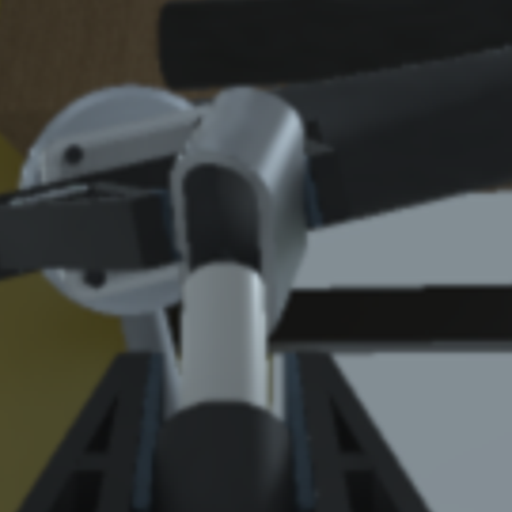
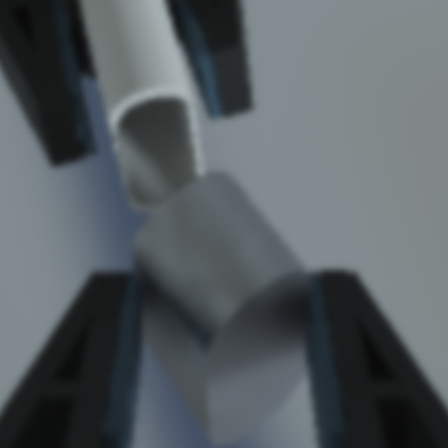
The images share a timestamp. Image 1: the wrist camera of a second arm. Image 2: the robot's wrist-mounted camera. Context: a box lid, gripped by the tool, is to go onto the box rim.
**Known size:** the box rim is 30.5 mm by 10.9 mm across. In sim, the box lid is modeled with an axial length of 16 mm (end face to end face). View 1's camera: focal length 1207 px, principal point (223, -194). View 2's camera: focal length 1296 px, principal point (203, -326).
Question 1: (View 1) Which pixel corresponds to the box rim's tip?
(223, 345)
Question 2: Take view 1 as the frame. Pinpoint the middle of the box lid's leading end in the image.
(223, 250)
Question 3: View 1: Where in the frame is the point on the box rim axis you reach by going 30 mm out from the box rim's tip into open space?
(223, 195)
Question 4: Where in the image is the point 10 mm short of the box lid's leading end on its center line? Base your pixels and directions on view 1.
(245, 205)
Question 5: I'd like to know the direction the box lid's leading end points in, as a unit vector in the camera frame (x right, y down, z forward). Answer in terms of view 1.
[-0.34, 0.38, -0.86]
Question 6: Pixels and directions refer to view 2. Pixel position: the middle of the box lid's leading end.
(185, 259)
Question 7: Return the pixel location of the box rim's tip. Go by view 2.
(159, 152)
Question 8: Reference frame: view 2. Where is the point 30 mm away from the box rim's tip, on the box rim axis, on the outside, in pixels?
(221, 381)
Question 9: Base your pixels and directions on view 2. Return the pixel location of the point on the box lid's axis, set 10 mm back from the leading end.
(231, 322)
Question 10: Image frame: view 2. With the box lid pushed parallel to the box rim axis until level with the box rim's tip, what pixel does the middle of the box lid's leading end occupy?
(163, 174)
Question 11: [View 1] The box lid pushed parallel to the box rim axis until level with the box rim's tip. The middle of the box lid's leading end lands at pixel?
(223, 316)
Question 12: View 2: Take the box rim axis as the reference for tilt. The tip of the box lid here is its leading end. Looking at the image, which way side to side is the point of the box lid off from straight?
Left
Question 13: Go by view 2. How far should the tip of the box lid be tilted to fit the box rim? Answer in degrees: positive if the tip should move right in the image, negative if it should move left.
+20°
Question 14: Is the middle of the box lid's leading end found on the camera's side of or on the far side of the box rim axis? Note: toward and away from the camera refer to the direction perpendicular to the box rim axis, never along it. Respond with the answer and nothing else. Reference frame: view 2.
Far side
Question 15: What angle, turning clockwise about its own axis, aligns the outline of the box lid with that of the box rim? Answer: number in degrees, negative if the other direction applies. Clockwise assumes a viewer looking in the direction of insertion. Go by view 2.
-3
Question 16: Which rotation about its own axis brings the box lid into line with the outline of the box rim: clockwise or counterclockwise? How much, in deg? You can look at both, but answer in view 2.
3° counterclockwise
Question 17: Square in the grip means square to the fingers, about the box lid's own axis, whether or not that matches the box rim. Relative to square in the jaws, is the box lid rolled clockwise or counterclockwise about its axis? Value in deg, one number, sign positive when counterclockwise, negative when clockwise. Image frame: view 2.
1
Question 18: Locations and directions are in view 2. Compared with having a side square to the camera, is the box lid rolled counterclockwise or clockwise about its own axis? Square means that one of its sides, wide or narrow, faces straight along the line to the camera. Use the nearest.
Clockwise
